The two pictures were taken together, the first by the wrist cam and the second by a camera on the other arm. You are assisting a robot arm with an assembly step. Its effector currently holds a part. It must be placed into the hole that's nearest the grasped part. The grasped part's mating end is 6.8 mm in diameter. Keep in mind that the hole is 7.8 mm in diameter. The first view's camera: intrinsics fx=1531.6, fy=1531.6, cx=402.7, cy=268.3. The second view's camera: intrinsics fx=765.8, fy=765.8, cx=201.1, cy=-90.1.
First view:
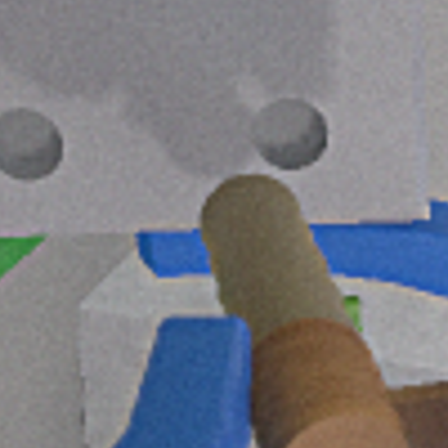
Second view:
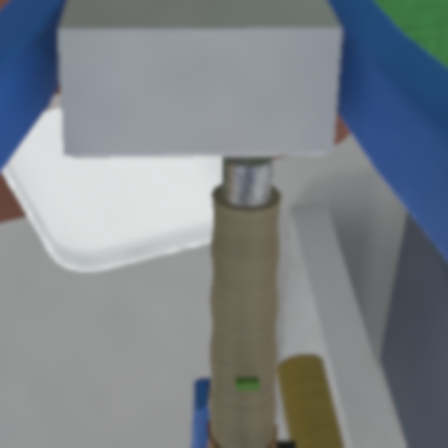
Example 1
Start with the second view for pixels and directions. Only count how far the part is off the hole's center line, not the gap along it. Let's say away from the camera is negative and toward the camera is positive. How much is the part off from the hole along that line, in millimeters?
-4.5 mm
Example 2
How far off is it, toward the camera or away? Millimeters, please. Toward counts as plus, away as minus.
-4.5 mm
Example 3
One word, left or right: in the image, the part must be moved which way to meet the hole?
left
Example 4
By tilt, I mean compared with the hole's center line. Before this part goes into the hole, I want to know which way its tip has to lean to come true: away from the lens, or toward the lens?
Toward the lens
